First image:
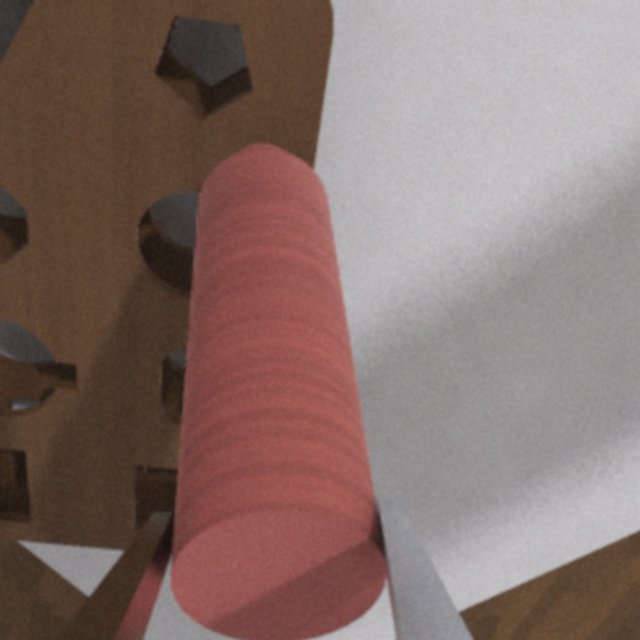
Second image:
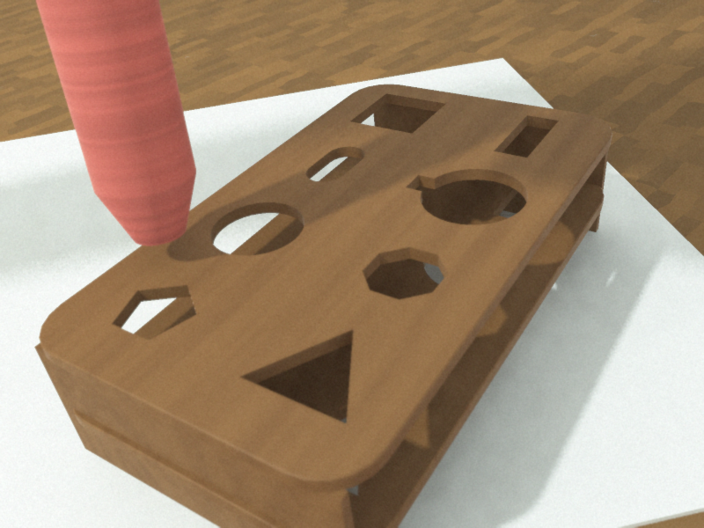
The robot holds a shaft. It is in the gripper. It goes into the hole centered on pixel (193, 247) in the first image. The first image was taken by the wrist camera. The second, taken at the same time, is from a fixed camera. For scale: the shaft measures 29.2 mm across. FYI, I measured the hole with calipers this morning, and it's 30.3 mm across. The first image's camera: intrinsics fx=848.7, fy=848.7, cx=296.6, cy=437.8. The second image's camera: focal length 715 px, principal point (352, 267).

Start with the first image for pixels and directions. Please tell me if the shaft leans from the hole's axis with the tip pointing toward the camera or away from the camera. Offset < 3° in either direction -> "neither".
toward
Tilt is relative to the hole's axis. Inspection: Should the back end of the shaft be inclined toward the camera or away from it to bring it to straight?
The back end should be inclined 5° toward the camera.
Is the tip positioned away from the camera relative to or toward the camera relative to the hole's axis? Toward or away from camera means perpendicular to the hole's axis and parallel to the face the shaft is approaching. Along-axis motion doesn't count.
toward
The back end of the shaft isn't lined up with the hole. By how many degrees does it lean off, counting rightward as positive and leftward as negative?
+4°
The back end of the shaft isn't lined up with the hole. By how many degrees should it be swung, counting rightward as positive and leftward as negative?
-4°
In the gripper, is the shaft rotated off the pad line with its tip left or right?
left
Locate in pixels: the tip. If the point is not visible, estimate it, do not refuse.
(262, 175)
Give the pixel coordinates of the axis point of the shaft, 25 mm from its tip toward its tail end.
(264, 228)
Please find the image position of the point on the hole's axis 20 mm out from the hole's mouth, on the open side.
(185, 282)
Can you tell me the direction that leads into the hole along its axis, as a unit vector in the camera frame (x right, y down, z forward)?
[0.00, -0.60, 0.80]
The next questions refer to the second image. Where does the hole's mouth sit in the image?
(257, 227)
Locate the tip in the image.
(159, 233)
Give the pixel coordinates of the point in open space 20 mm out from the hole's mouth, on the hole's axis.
(245, 172)
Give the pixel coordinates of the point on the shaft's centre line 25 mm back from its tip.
(139, 155)
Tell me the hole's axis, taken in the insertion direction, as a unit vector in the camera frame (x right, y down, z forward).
[0.10, 0.80, 0.60]
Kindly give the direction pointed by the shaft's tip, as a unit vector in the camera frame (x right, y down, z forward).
[0.10, 0.86, 0.50]
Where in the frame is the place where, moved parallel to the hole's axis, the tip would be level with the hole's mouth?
(167, 256)
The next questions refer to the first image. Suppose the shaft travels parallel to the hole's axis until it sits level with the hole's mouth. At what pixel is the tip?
(263, 162)
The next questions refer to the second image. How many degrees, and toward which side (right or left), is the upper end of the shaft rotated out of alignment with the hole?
2° to the right
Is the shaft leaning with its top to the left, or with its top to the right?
Top to the right
